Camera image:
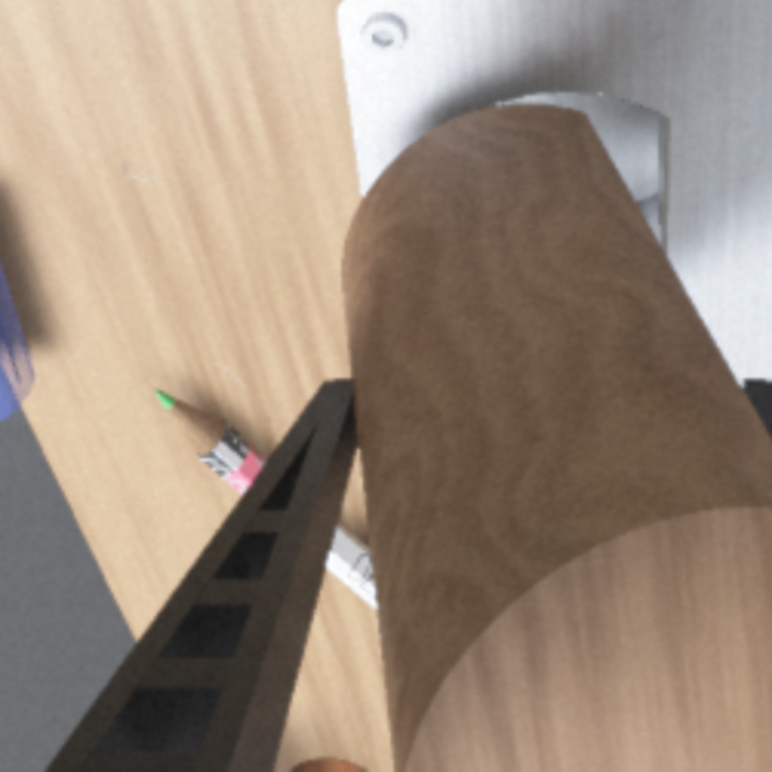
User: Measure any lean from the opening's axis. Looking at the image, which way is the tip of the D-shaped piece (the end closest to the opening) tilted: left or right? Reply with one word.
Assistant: left
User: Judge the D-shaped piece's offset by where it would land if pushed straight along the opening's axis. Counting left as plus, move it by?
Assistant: -7.4 mm
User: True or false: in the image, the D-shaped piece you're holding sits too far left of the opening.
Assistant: True
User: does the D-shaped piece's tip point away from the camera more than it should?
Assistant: yes
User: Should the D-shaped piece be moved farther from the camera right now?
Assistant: Yes
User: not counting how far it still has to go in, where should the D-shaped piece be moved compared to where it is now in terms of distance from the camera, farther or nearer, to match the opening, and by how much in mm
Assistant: farther, 1.6 mm
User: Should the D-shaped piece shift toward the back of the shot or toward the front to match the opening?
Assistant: Toward the back
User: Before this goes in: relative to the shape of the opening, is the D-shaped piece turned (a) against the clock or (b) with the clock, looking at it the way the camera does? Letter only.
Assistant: a
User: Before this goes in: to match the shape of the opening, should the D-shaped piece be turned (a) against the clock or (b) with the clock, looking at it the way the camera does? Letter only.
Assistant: b
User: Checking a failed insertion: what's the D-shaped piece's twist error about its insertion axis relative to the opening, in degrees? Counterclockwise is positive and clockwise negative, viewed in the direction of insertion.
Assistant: 4°
